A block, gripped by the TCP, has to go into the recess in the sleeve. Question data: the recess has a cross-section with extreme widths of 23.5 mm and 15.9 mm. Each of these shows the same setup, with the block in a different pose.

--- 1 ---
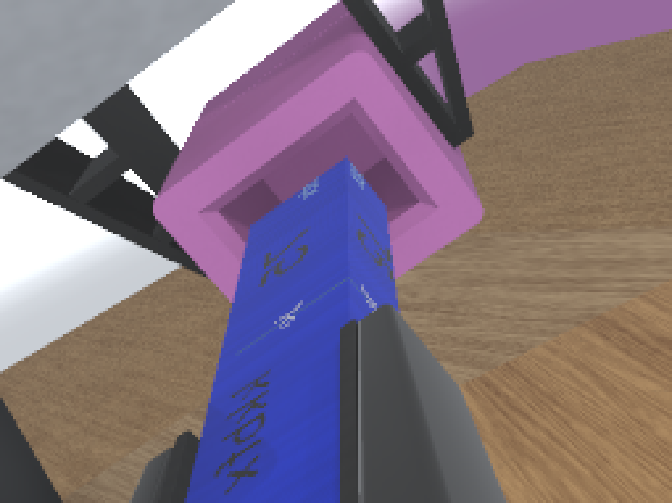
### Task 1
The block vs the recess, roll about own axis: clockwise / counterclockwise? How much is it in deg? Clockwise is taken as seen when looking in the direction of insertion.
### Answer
0.0°
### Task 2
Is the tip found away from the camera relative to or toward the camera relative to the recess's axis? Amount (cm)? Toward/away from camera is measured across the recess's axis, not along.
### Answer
0.00 cm
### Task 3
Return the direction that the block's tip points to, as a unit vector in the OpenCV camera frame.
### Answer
[-0.01, -0.39, 0.92]
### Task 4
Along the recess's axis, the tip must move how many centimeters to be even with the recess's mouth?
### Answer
0.18 cm

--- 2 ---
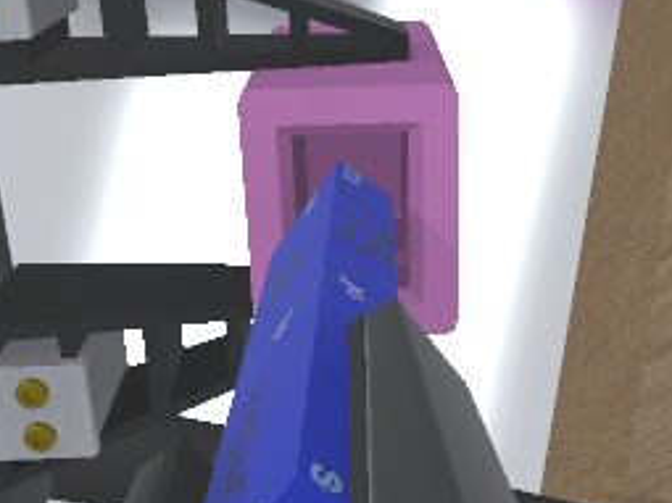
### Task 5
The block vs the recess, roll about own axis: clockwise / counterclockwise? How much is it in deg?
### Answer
Clockwise, 36.2°
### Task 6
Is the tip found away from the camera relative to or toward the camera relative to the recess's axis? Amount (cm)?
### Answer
Away, 0.03 cm
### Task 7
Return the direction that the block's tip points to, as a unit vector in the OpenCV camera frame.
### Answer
[0.02, -0.37, 0.93]
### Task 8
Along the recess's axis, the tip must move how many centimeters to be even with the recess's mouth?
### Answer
0.23 cm

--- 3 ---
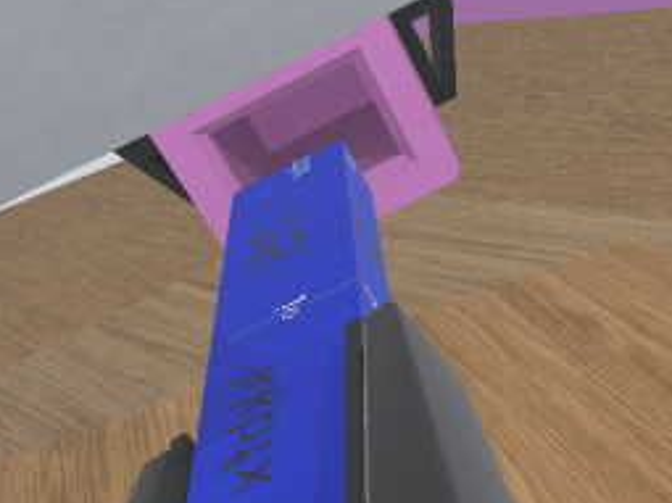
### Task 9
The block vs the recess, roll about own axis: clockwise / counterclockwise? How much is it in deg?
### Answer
0.0°
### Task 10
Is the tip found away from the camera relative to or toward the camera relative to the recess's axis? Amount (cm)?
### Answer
Away, 0.21 cm
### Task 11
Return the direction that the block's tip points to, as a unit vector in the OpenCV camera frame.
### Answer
[-0.05, -0.45, 0.89]
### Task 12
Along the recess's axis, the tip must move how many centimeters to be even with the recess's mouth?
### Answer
1.11 cm
